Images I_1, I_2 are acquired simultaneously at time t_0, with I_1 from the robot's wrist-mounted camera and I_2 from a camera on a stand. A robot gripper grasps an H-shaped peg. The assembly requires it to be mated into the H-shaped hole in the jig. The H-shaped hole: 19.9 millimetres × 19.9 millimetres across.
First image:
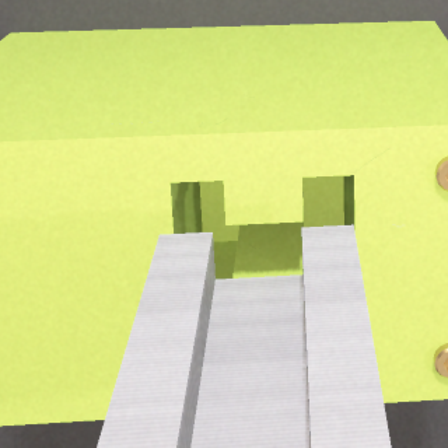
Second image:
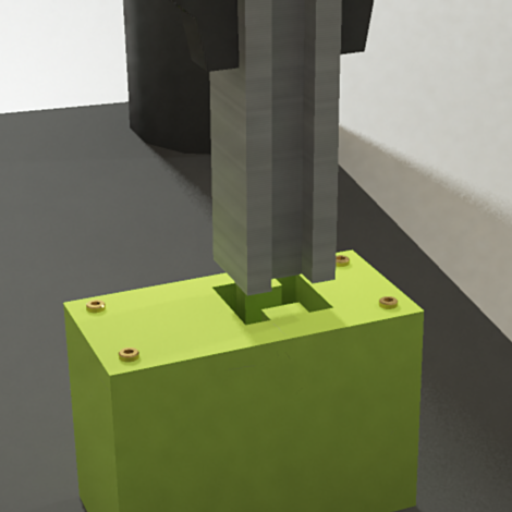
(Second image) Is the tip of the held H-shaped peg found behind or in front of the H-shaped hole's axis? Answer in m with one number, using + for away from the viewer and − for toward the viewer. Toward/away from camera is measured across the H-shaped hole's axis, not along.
-0.0020
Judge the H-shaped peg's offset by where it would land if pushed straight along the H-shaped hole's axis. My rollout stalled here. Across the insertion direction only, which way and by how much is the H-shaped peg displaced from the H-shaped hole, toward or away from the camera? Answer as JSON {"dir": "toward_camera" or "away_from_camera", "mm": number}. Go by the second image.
{"dir": "toward_camera", "mm": 2.0}
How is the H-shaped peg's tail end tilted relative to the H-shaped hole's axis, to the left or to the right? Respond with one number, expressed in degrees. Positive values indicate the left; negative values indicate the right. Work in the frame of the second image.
-1
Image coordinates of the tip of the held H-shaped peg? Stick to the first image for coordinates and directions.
[261, 316]
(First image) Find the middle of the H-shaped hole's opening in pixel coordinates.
[266, 262]
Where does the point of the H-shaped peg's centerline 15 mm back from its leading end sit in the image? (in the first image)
[256, 412]
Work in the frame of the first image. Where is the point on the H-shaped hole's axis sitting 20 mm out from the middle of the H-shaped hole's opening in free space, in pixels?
[259, 374]
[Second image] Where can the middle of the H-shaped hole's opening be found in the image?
[271, 297]
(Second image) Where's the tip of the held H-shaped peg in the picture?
[273, 269]
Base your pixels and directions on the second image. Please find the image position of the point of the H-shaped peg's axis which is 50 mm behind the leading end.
[273, 34]
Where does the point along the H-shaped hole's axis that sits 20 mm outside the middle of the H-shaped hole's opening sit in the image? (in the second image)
[270, 210]
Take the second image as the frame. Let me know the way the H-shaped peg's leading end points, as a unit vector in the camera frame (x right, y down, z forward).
[-0.01, 0.91, 0.41]
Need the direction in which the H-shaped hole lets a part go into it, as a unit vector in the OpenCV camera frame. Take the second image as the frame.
[0.00, 0.91, 0.41]
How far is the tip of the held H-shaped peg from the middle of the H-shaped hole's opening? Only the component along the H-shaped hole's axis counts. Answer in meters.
0.0074 m
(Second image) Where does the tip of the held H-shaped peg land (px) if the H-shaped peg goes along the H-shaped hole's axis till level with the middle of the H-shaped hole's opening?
[273, 301]
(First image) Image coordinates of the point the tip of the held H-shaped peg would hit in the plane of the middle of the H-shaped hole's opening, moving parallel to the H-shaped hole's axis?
[263, 278]
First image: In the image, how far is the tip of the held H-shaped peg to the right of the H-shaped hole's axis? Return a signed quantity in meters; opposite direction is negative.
-0.0002
